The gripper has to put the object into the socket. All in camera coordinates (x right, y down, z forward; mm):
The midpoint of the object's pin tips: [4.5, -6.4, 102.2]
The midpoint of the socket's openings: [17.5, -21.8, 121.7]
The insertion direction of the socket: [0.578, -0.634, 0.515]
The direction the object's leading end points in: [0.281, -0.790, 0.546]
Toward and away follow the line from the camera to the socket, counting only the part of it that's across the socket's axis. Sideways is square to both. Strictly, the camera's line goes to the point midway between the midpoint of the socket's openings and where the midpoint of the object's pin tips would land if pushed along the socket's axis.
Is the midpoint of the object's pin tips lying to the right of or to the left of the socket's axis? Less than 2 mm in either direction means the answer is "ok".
ok
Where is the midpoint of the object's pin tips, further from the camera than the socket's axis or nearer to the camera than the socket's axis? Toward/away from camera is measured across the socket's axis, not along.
nearer
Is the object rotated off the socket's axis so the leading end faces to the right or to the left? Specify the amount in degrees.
19° left
